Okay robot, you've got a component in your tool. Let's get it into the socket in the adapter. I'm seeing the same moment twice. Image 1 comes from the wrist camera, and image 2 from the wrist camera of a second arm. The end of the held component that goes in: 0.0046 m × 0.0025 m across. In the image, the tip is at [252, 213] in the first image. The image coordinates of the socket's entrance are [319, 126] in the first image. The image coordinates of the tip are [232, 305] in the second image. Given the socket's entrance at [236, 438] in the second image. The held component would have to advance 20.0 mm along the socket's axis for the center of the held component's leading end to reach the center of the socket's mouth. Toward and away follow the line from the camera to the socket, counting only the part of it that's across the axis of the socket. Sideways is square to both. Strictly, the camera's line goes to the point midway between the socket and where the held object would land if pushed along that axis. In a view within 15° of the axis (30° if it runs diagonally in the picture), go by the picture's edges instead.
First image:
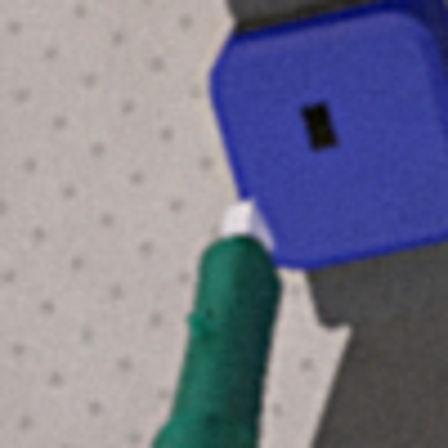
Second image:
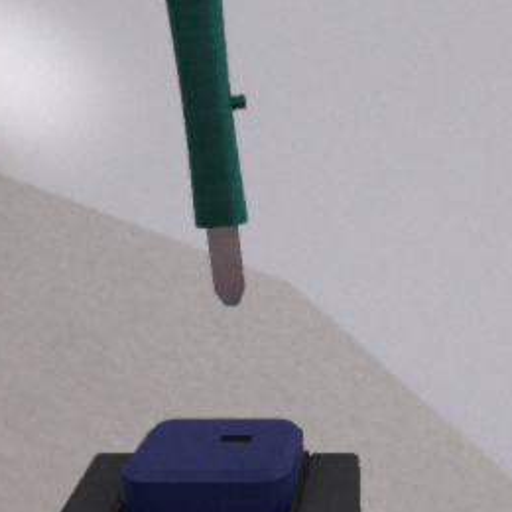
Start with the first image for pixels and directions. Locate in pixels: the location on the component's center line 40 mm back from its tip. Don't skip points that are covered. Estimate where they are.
[215, 430]

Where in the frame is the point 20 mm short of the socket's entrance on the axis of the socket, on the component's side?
[293, 200]

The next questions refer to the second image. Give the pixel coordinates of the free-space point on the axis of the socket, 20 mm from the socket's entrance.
[230, 311]

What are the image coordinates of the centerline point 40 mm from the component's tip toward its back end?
[198, 35]

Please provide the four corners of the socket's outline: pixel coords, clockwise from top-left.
[221, 435], [253, 435], [250, 442], [218, 442]

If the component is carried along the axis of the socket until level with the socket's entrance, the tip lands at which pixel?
[237, 429]

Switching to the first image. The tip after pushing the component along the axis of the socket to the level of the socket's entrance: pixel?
[281, 138]

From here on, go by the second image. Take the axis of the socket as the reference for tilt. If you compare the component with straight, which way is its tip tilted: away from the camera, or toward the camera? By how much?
Away from the camera, 3 degrees

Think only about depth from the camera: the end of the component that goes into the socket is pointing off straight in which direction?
Away from the camera

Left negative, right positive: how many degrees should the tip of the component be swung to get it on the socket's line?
-4°

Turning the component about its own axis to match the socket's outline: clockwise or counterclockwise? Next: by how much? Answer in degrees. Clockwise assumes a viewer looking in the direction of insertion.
clockwise, 9°

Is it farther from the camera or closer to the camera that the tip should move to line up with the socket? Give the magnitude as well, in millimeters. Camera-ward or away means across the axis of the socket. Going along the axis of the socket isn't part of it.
closer, 4.0 mm

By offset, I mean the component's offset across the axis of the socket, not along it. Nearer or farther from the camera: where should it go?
nearer

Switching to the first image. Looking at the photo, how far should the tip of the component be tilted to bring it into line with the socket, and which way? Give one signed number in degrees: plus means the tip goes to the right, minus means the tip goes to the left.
5°

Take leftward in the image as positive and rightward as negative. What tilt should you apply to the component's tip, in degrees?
-5°

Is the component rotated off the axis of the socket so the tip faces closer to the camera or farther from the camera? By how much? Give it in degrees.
closer, 1°
